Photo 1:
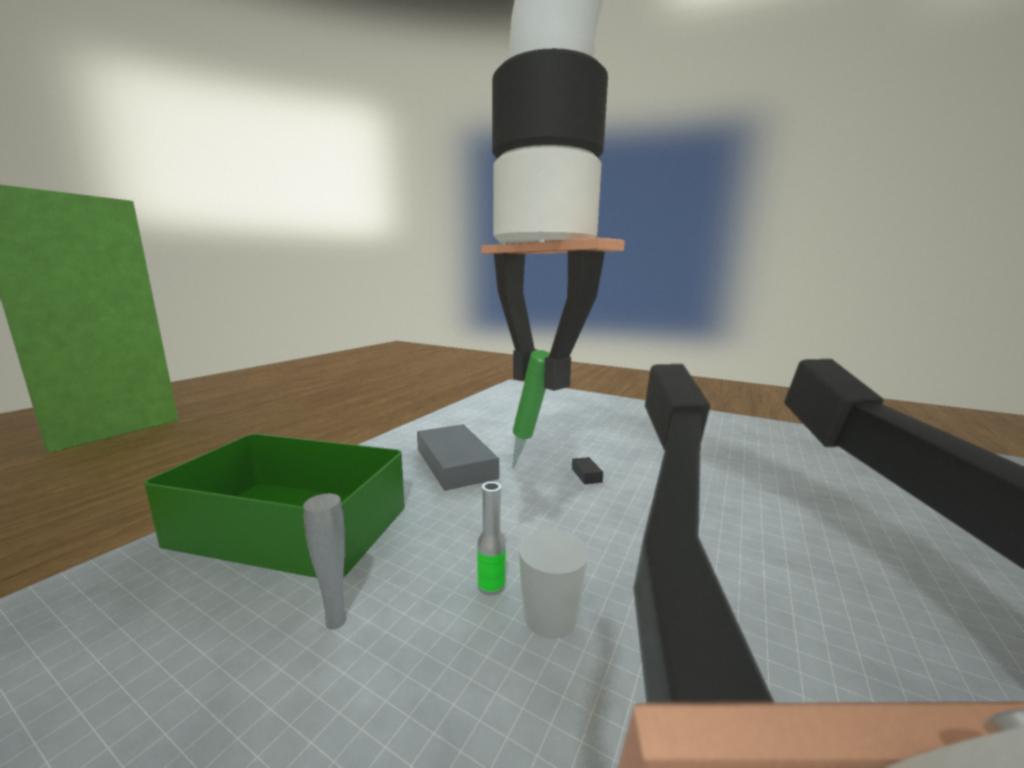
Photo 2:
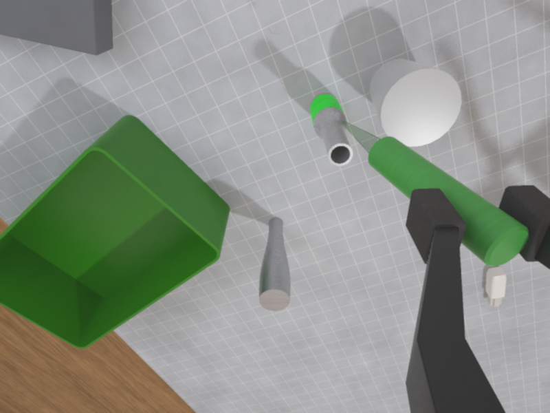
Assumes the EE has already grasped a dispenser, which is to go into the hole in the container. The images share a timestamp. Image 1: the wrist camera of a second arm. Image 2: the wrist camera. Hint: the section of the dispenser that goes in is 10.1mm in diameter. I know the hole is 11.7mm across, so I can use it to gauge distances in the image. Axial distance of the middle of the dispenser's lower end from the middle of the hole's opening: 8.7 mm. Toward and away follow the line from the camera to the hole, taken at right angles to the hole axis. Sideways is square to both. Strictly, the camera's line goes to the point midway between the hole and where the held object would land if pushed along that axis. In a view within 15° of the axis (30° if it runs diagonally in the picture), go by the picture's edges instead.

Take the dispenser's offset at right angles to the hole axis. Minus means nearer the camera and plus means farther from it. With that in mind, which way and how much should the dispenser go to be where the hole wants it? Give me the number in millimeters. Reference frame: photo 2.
+22 mm
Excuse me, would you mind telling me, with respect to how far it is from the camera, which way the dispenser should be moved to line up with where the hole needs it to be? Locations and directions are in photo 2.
Farther from the camera
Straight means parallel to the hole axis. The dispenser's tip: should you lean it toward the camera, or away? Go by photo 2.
away
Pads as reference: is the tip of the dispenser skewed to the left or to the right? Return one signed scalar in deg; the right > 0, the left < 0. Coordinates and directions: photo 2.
-20
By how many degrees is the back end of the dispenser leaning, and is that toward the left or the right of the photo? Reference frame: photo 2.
17°, toward the right.
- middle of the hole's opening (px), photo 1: (491, 486)
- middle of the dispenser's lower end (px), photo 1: (513, 467)
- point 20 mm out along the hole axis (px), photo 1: (491, 463)
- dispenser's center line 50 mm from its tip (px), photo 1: (525, 420)
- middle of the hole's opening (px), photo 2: (340, 154)
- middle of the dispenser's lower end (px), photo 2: (343, 122)
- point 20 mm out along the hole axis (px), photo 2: (345, 170)
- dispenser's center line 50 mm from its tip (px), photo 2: (399, 164)
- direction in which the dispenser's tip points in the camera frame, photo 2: [-0.34, -0.55, 0.76]
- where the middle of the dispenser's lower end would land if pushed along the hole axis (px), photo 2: (341, 117)
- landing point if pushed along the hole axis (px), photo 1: (513, 477)
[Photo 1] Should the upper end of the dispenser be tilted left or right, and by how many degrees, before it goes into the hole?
Left, 10 degrees
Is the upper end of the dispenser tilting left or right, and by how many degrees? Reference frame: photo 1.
Right, 10 degrees
